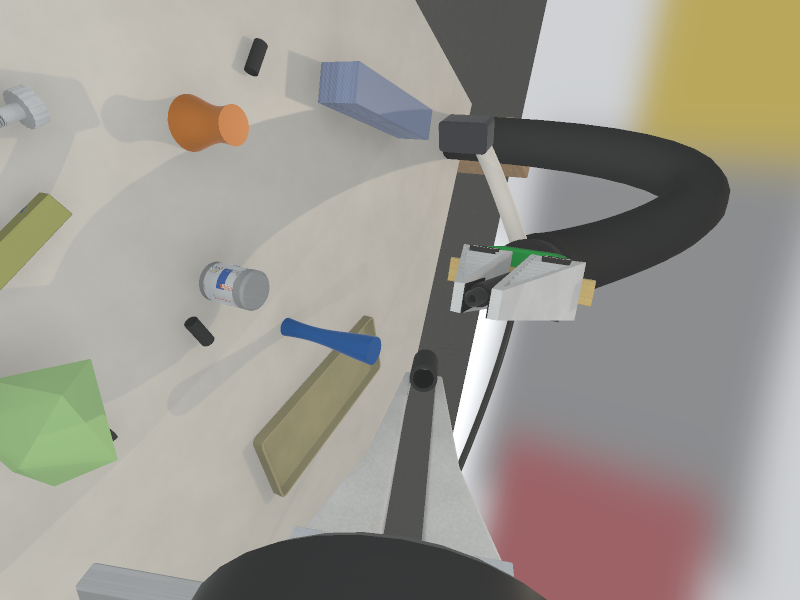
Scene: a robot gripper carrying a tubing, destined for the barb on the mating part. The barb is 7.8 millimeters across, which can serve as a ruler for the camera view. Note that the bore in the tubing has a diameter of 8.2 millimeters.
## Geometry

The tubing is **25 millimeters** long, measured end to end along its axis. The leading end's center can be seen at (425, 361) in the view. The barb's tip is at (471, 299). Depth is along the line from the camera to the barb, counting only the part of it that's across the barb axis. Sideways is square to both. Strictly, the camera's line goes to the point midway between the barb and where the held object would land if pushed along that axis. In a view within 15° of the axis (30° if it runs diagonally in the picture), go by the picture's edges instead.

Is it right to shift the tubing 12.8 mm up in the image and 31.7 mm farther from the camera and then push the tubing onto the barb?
No. That move goes the wrong way. Tilt the tubing's rear end 11° up in the image and 15° farther from the camera, pivoting on its leading end. Shift the tubing 12.8 mm up in the image and 31.7 mm closer to the camera. Then slide it straight on.

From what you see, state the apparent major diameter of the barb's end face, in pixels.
14 px

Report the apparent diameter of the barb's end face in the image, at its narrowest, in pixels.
14 px

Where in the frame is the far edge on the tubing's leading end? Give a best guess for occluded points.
(415, 367)

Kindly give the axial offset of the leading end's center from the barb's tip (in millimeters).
3.3 mm

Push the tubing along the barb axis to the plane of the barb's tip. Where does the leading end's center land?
(428, 359)

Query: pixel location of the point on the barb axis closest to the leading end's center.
(469, 300)

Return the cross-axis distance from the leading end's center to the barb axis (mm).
34.1 mm
